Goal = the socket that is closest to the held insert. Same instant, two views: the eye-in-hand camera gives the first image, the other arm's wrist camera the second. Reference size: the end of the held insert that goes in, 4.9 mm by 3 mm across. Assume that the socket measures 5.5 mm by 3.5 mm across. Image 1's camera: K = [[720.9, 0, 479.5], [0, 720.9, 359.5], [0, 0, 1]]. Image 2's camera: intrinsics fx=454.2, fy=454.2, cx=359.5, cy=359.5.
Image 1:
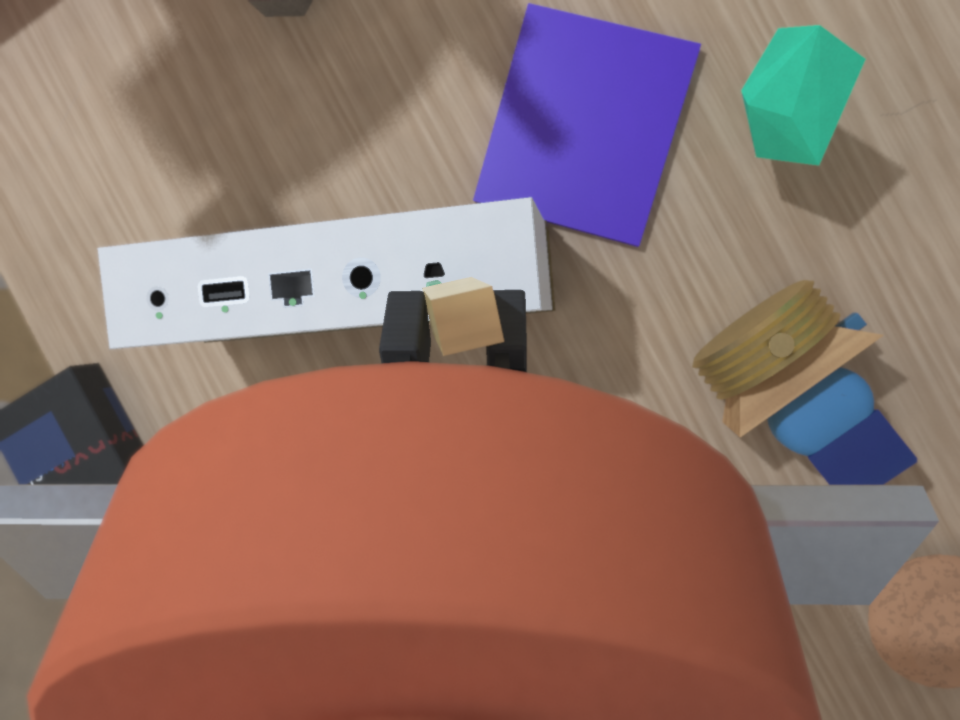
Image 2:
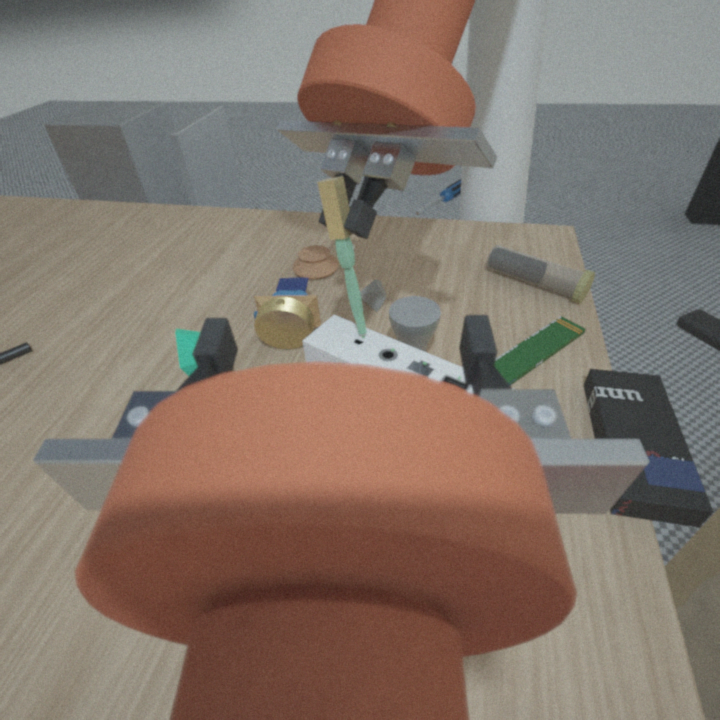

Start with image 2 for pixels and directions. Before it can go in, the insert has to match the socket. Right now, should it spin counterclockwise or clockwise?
clockwise
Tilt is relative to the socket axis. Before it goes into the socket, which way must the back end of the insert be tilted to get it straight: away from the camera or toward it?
The back end must be tilted 15° toward the camera.
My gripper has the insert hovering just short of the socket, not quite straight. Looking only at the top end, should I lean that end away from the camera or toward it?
Toward the camera.
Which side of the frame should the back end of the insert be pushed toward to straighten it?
Right
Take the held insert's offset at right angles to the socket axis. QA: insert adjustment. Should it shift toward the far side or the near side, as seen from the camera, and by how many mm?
Near side, 3.6 mm
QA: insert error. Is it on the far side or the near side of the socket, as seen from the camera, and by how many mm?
Far side, 3.6 mm
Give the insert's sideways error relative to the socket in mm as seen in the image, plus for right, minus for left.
+2.5 mm
